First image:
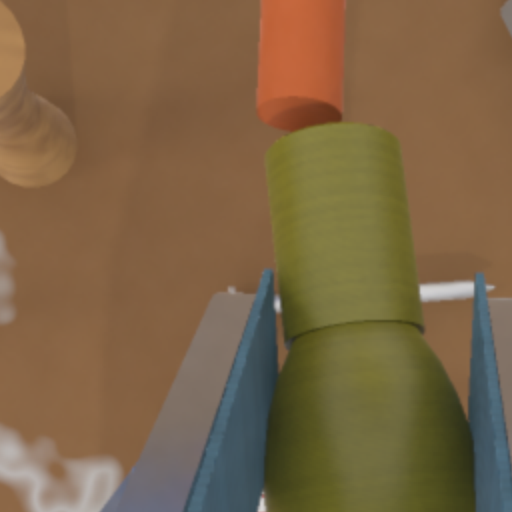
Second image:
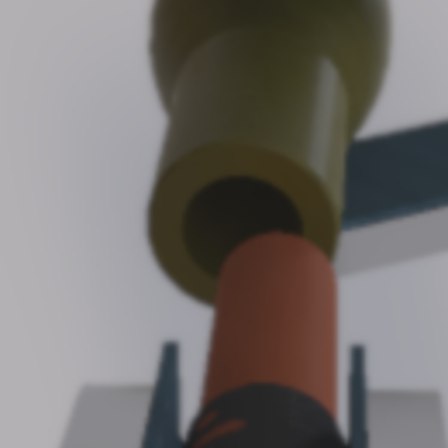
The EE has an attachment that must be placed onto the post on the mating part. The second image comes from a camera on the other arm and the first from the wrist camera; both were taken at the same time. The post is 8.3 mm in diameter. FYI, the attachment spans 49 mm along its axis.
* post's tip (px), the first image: [299, 115]
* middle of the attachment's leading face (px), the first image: [332, 151]
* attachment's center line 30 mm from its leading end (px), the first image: [368, 449]
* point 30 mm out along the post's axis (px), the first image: [288, 421]
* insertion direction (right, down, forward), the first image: [0.02, -0.99, 0.16]
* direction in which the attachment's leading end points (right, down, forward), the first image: [-0.13, -0.98, 0.18]
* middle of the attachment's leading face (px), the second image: [242, 232]
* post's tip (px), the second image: [277, 290]
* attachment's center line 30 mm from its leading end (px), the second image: [268, 53]
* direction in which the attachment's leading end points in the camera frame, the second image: [-0.04, 0.65, -0.75]
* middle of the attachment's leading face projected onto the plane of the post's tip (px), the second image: [240, 245]
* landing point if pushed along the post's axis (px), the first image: [333, 127]
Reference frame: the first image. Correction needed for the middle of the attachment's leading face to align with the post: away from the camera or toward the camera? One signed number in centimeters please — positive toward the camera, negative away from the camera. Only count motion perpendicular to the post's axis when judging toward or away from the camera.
0.23
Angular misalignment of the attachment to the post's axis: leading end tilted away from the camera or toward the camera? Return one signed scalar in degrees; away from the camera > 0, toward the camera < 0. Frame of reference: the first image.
2.1
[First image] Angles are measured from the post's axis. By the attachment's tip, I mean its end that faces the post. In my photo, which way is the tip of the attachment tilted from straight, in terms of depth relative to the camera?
Away from the camera
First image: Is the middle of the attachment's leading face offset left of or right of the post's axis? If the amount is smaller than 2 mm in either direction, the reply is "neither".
right
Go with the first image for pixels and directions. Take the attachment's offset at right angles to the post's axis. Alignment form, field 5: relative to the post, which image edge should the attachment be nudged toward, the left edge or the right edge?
Left edge
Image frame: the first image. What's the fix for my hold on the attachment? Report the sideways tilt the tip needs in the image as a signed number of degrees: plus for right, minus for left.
8.0°
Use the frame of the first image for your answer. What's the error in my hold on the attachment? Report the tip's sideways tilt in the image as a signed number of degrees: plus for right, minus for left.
-8.0°
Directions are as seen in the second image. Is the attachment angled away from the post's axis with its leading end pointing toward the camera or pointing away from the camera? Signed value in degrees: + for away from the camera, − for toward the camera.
8.2
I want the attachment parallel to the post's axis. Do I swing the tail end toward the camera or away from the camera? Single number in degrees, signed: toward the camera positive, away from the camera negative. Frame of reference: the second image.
-8.2
